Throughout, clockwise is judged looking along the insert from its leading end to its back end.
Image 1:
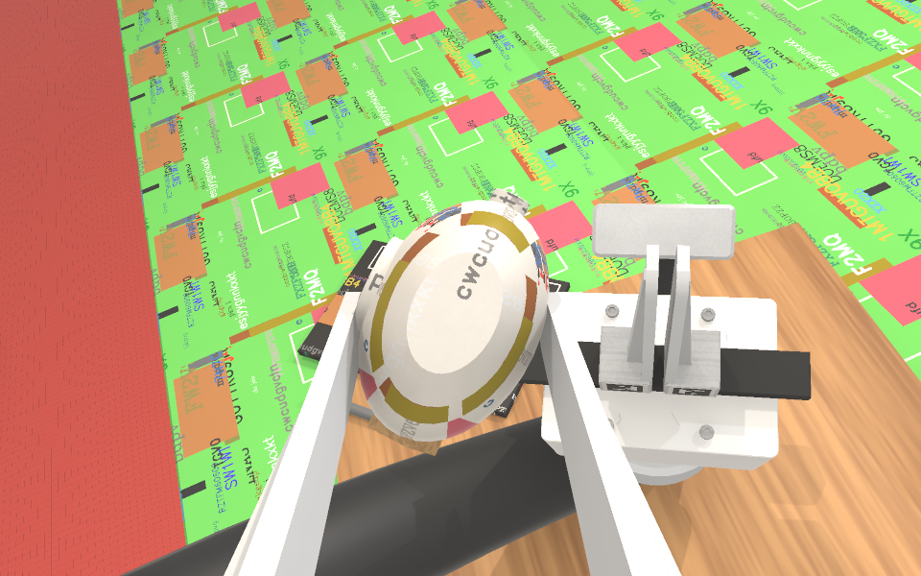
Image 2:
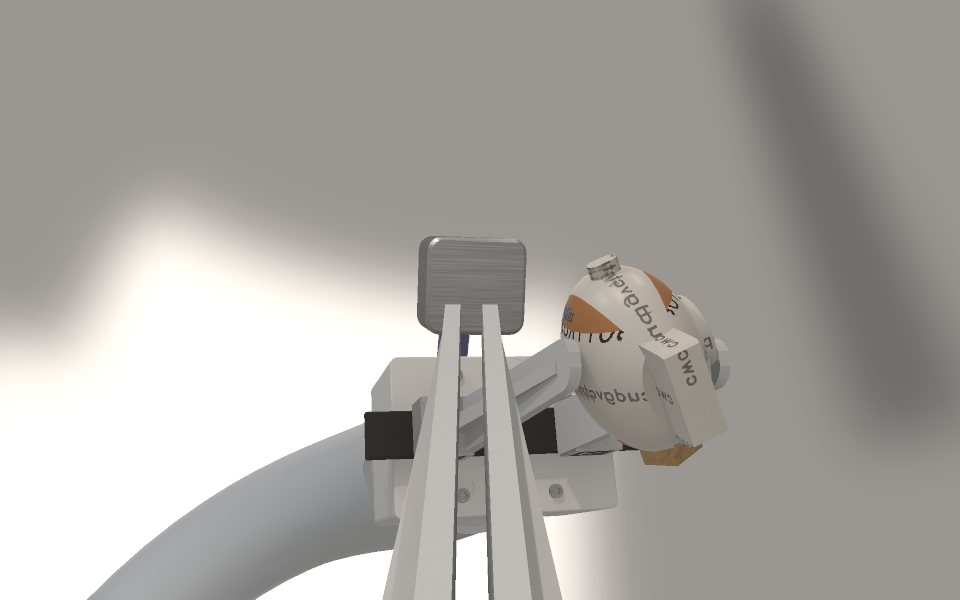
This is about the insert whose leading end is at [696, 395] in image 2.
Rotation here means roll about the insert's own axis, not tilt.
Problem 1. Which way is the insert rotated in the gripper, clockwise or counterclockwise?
Counterclockwise
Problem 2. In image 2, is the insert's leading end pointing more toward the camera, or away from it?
Toward
